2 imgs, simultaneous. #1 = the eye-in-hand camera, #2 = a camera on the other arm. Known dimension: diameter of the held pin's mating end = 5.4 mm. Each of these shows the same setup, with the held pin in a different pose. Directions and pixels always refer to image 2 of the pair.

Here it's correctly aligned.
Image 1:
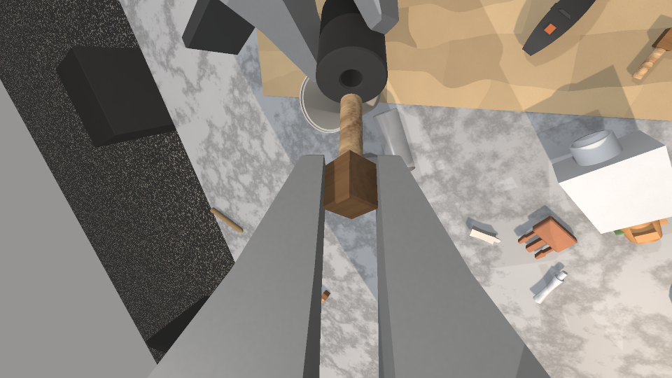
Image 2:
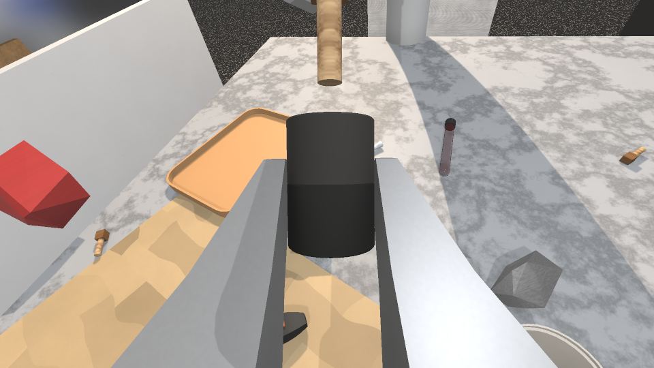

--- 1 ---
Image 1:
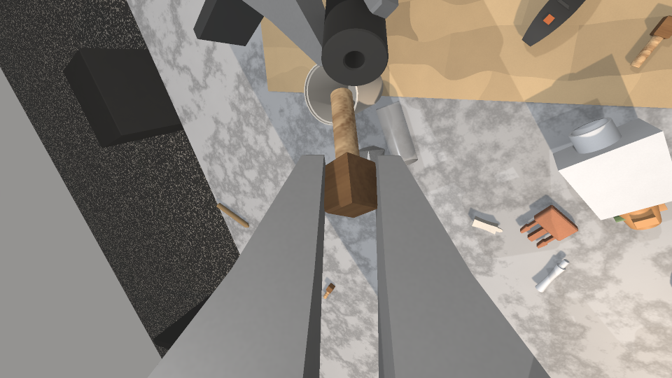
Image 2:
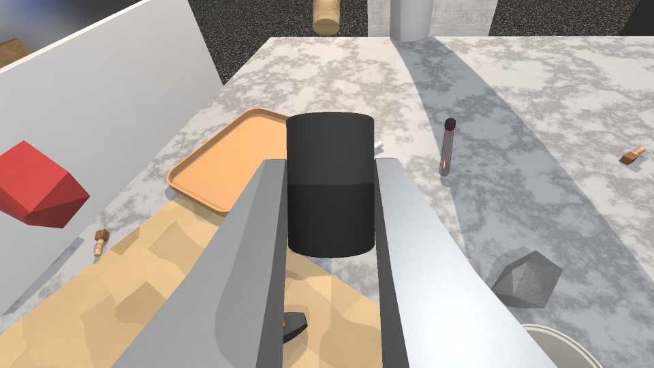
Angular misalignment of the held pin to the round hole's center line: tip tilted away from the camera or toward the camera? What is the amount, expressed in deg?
Toward, 9°

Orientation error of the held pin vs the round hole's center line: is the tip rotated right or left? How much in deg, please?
Left, 1°
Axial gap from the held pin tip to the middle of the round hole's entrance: 17.4 mm

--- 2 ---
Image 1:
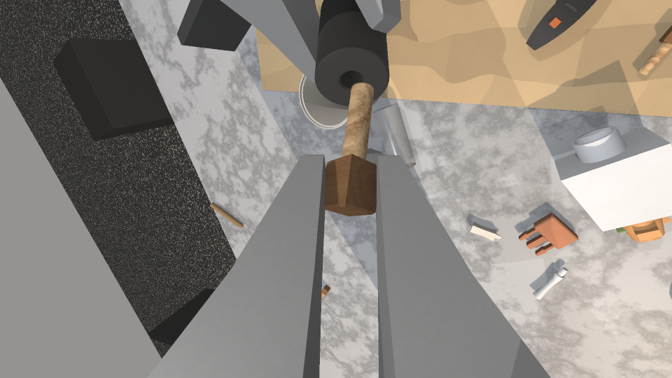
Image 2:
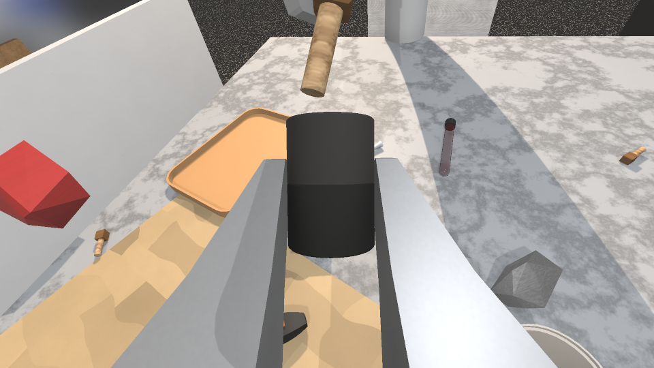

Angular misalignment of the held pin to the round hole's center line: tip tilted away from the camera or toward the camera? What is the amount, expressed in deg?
Toward, 3°

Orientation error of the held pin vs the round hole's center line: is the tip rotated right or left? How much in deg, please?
Left, 13°
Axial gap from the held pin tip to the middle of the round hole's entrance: 5.8 mm
